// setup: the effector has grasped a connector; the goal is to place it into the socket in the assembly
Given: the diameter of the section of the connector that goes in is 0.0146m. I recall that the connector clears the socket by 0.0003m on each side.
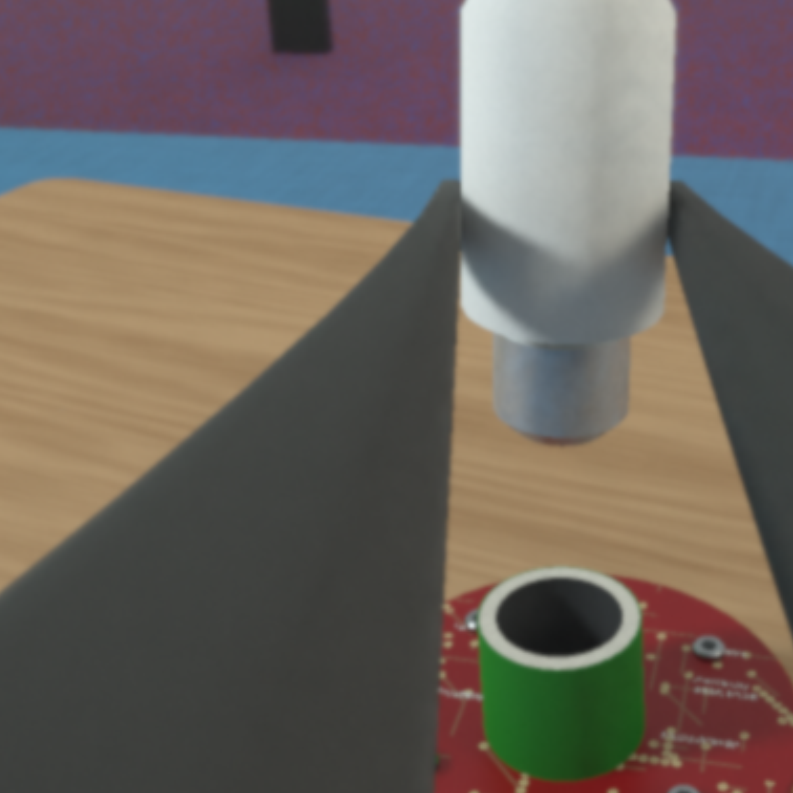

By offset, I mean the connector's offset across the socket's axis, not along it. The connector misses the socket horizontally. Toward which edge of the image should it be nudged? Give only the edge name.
left

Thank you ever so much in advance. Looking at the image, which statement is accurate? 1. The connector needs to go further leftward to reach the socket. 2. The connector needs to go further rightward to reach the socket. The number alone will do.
1

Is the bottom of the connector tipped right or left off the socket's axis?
left

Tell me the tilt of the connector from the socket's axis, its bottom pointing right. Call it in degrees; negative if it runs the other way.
-3

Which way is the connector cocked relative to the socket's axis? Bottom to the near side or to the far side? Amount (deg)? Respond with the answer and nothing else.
near side, 1°

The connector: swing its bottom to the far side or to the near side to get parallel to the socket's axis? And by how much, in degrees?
far side, 1°

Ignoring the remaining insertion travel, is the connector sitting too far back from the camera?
No.

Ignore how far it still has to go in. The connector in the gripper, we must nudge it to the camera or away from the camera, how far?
Away from the camera, 7.7 mm.
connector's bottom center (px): (560, 423)
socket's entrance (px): (559, 615)
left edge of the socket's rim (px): (495, 617)
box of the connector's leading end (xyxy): [512, 401, 607, 446]
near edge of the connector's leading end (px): (561, 446)
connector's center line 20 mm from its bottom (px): (563, 248)
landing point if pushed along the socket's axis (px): (570, 658)
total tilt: 4°
